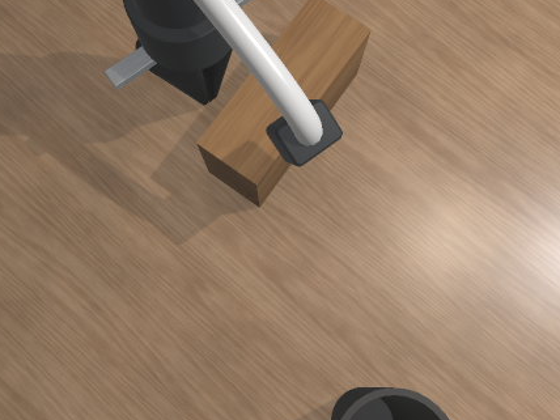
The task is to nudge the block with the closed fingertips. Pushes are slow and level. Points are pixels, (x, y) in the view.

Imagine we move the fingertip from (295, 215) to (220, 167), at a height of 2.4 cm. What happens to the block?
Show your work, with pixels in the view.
In the view, it goes mostly left.
The center of mass is at (285, 105). Projected to the push's height, it's at (284, 110).
The push's line passes below the center of mass.
Pushing left, below the center of mass, turns it clockwise.
Answer: It slides, and turns clockwise by about 30° (seen from above).
